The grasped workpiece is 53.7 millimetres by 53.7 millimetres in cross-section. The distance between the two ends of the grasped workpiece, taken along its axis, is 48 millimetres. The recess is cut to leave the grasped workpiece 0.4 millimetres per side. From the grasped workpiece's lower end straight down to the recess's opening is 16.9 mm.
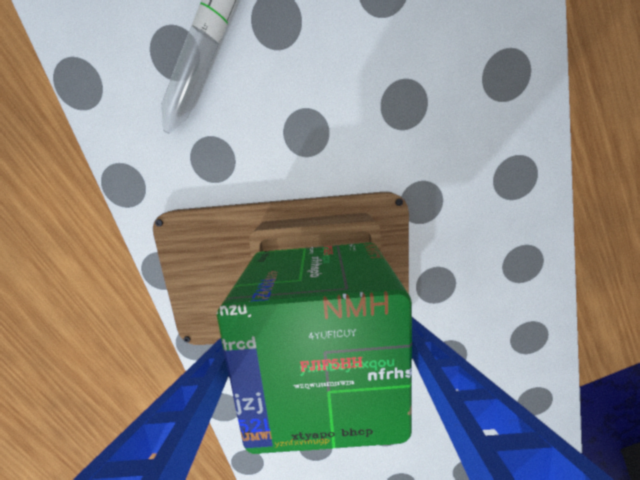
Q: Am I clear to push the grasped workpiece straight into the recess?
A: Yes. It's lined up and straight, so guide it straight in.
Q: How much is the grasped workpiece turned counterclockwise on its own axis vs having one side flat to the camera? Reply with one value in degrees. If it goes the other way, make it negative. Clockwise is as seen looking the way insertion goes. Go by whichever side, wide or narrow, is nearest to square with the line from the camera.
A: 4
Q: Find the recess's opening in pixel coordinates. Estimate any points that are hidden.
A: (319, 286)
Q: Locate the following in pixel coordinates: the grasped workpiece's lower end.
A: (320, 303)
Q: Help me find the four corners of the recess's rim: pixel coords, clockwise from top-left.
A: (257, 239), (371, 230), (375, 330), (272, 337)
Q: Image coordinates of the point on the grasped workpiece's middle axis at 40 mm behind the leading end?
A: (320, 363)
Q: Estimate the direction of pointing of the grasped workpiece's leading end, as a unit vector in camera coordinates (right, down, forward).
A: [0.00, -0.27, 0.96]
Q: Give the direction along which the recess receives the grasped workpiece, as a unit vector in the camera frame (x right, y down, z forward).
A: [0.00, -0.27, 0.96]
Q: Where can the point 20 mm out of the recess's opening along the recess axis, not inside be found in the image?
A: (319, 306)
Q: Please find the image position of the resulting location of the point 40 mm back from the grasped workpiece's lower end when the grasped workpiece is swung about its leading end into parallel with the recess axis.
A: (320, 363)
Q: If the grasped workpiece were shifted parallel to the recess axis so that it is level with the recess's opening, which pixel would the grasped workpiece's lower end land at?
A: (319, 287)
